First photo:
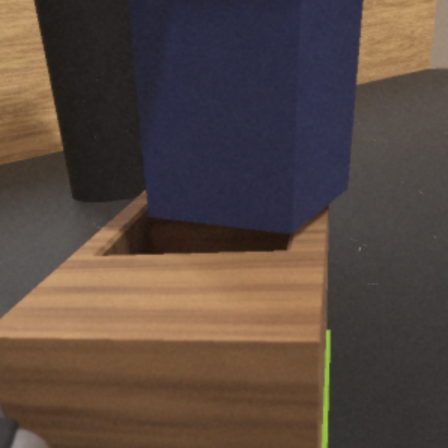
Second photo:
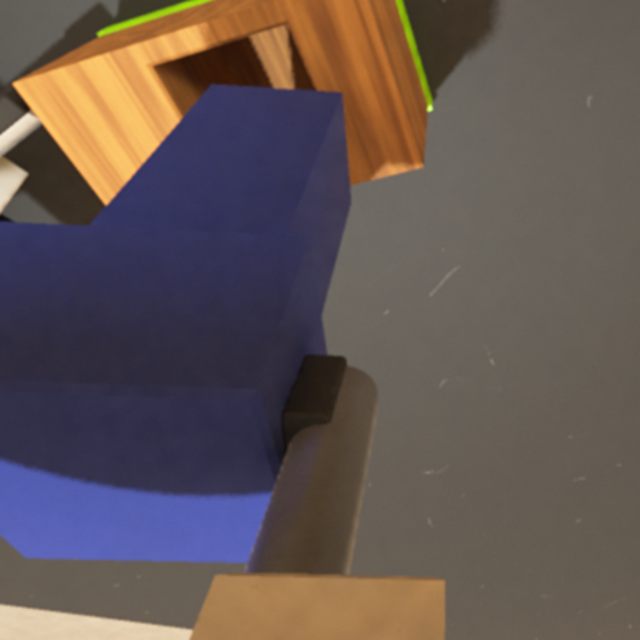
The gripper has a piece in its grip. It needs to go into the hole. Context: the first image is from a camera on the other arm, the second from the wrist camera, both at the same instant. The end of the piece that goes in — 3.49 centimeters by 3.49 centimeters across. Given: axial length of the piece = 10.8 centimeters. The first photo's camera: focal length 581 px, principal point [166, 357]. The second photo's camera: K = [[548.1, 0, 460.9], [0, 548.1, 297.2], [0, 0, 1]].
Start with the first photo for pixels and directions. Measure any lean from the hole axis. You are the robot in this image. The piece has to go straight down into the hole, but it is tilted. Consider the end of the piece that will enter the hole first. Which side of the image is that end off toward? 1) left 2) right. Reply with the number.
1

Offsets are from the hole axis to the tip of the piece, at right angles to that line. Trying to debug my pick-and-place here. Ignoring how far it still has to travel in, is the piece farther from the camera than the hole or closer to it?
Farther

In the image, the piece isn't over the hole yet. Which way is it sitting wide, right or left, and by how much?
Right, 11 mm

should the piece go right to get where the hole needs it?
no

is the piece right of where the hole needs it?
yes

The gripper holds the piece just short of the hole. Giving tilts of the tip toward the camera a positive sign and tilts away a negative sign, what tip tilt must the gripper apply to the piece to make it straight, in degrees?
+2°
